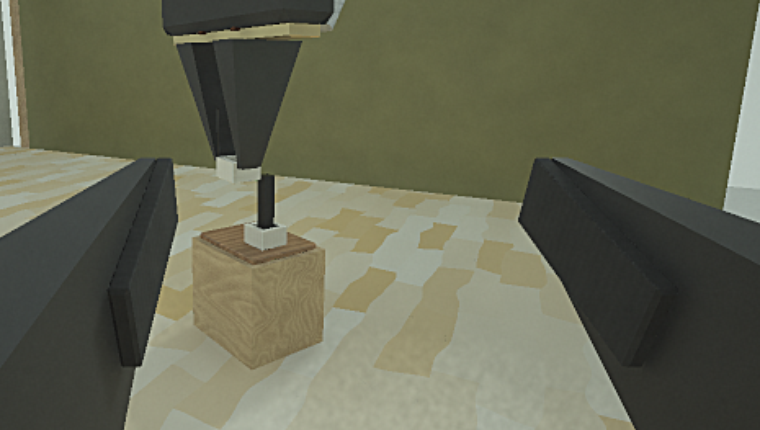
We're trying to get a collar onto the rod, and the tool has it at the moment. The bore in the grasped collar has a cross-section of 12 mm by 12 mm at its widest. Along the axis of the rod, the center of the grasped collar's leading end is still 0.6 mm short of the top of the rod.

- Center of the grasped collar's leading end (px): (238, 178)
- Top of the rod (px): (265, 175)
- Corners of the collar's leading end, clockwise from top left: (216, 176), (243, 172), (261, 179), (232, 183)
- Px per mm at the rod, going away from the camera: 0.4
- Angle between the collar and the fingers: 3°
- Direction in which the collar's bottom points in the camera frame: [-0.03, 0.97, 0.23]
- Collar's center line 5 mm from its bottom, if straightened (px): (238, 169)
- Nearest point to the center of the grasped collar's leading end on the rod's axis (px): (265, 174)
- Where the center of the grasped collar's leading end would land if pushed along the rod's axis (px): (238, 179)

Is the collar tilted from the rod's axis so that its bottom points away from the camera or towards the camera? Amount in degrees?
Away, 2°

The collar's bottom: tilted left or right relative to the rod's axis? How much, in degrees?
Left, 1°

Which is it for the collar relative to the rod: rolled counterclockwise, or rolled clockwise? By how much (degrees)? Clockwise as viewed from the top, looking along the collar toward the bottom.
Clockwise, 2°

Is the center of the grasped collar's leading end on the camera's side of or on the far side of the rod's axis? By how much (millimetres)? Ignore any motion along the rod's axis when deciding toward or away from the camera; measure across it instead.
Can't tell exactly from this view: somewhere between 19.0 mm to the camera's side and 0.0 mm. A closer look or another angle would help.
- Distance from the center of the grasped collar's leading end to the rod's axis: 18.6 mm
